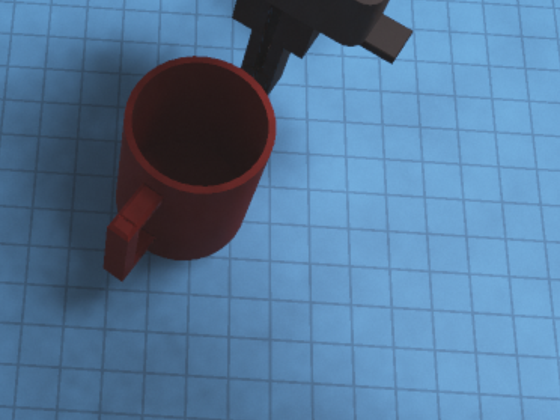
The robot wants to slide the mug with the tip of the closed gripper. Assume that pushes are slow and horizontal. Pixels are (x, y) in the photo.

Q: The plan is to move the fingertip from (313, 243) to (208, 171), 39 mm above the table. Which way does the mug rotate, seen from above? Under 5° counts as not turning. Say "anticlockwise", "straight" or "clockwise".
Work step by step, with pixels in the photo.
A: In the photo, it goes mostly left.
The center of mass is at (181, 177).
The push's line passes above the center of mass.
Pushing left, above the center of mass, turns it counterclockwise.
Answer: anticlockwise
